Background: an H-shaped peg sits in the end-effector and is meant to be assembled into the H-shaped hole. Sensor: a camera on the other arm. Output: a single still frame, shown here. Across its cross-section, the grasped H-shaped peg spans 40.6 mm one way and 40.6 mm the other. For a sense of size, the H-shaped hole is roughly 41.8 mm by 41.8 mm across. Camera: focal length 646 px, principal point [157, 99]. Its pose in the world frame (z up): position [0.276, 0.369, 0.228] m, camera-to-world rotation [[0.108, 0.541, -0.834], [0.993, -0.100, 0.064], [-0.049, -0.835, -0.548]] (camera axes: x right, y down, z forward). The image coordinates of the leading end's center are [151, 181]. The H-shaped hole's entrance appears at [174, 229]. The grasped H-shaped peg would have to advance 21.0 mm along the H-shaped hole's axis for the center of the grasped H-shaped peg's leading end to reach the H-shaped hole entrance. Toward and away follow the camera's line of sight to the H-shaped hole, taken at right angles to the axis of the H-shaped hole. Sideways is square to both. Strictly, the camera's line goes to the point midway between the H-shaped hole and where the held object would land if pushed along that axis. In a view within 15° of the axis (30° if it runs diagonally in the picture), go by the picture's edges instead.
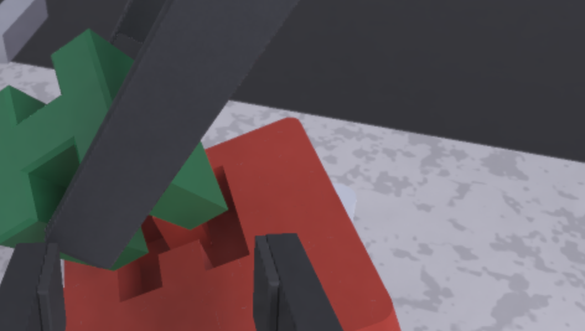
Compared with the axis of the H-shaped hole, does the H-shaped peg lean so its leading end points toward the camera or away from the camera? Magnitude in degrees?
away, 22 degrees
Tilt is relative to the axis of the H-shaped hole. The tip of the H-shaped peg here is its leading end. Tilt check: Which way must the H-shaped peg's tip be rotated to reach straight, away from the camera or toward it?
The tip must be rotated 22° toward the camera.
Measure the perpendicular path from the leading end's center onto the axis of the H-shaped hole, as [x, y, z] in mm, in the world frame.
[0.9, -0.6, -0.2]
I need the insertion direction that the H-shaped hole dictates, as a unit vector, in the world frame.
[0.00, 0.34, -0.94]
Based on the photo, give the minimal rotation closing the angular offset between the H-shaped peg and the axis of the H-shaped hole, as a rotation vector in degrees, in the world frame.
[-15, -23, -8]
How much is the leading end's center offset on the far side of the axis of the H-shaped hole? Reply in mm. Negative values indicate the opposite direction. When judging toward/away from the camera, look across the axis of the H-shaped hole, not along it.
0.8
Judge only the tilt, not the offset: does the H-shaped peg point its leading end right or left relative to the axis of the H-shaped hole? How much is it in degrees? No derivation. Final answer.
right, 20 degrees
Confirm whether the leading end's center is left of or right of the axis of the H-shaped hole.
right
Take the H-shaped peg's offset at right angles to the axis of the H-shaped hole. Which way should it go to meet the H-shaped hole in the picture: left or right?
Left
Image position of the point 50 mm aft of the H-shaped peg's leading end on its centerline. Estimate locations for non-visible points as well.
[44, 133]
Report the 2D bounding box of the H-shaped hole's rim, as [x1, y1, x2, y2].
[113, 166, 246, 300]
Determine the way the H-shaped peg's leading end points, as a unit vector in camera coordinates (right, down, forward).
[0.52, 0.34, 0.78]
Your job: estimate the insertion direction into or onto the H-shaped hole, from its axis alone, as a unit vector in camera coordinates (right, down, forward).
[0.38, 0.75, 0.54]
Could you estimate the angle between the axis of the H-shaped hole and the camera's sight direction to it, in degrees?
47 degrees
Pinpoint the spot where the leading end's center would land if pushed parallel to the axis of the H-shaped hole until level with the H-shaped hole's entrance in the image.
[176, 226]
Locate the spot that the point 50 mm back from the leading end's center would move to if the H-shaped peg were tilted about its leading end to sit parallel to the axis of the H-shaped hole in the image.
[78, 52]
